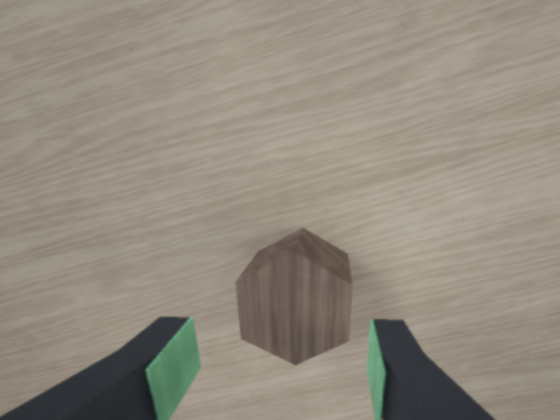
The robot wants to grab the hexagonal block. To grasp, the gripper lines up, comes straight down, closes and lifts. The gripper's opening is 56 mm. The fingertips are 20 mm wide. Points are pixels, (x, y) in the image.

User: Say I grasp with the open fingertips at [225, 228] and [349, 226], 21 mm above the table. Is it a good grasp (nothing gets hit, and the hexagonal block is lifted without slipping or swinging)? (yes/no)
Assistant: no
